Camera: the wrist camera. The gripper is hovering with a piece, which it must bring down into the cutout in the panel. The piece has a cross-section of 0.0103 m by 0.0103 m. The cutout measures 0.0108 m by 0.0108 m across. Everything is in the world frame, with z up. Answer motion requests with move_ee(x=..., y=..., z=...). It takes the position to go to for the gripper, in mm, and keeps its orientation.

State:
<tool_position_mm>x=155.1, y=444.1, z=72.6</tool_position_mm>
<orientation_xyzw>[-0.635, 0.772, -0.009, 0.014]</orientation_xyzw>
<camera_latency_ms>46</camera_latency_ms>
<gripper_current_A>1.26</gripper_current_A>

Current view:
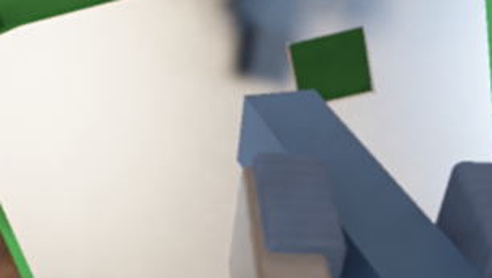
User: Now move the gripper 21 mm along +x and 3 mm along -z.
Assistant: move_ee(x=176.1, y=444.1, z=69.6)

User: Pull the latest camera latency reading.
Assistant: 46 ms

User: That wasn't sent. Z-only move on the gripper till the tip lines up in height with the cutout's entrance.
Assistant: move_ee(x=155.1, y=444.1, z=61.7)
